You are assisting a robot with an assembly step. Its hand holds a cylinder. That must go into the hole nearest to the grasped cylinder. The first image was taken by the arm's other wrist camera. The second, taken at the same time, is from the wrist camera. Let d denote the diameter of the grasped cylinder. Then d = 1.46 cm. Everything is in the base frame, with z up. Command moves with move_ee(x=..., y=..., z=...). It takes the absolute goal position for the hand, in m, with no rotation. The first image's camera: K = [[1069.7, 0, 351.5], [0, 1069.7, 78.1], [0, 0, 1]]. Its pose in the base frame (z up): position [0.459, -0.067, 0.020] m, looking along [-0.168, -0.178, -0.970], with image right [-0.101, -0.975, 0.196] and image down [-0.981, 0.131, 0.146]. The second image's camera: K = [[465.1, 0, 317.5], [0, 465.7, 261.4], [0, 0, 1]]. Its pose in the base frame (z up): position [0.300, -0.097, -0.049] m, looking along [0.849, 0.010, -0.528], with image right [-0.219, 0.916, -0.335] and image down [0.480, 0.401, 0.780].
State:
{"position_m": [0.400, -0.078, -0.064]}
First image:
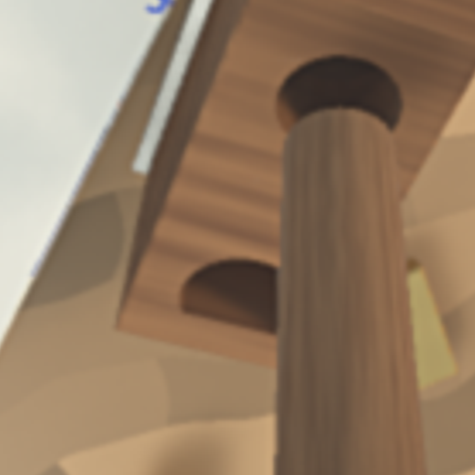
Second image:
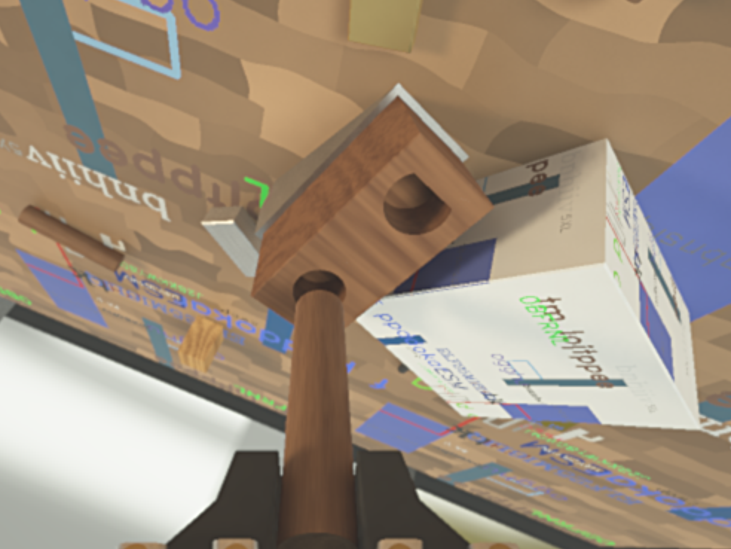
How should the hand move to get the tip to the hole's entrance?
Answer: move_ee(x=0.404, y=-0.080, z=-0.072)
